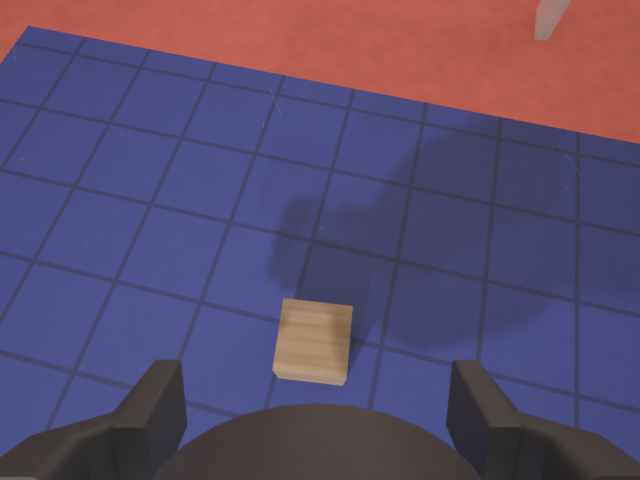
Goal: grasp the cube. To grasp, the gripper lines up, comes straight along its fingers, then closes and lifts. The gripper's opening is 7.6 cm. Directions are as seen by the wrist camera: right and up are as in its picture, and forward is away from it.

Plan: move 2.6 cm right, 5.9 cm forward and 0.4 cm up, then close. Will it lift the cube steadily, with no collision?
No

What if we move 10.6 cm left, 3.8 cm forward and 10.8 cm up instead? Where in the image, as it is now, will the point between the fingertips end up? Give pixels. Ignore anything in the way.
[38, 71]

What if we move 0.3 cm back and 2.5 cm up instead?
[316, 308]

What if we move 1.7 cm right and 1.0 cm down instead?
[374, 429]
